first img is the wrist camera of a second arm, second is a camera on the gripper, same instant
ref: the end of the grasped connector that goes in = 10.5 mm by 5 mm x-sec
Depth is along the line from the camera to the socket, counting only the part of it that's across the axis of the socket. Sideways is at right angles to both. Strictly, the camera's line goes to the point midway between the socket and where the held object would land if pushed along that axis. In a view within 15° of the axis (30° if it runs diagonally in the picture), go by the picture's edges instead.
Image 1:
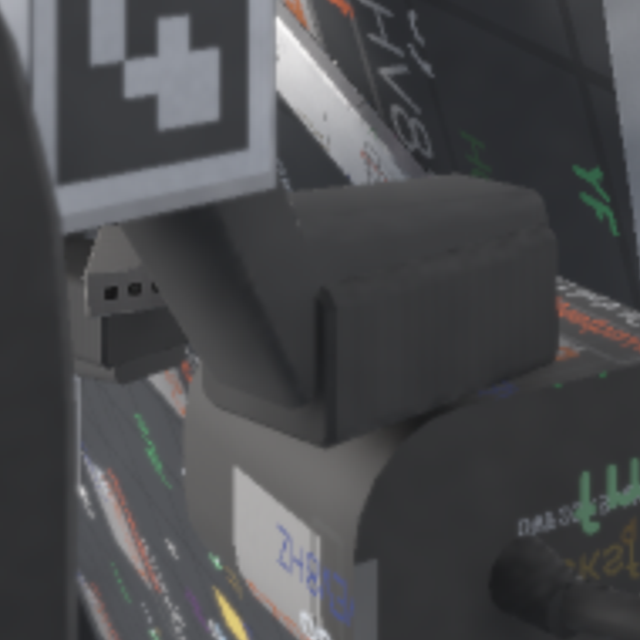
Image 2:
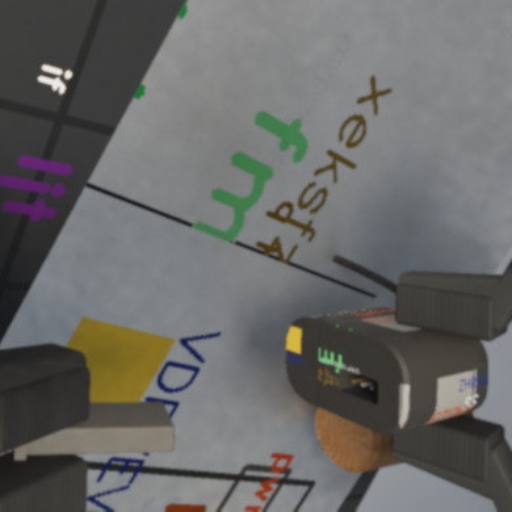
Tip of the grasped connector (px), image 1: (134, 289)
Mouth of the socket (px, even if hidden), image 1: (326, 434)
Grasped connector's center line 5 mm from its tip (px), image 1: (138, 276)
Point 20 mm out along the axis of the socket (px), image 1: (233, 367)
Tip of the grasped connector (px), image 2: (168, 425)
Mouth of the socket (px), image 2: (357, 385)
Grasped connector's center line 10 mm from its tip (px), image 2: (116, 426)
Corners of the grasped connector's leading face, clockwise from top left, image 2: (163, 400), (175, 427), (173, 453), (162, 424)
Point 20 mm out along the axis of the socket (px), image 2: (295, 399)
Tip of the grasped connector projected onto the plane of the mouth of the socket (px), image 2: (351, 386)
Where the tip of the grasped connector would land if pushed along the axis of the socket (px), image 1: (344, 438)
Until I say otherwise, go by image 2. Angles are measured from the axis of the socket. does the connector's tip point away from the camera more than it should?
no
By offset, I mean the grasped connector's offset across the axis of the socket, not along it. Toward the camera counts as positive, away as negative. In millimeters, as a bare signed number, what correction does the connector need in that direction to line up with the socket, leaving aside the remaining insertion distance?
1.7
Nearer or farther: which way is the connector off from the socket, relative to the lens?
Farther
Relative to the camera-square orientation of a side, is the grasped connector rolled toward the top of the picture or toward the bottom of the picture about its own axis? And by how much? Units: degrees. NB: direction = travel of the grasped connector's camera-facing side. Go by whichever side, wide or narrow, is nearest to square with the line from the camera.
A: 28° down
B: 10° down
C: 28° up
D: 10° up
A
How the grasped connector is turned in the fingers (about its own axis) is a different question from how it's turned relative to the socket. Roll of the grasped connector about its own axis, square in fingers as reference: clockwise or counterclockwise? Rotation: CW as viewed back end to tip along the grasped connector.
Clockwise
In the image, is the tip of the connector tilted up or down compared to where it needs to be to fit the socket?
down
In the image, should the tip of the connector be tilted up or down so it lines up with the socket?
up
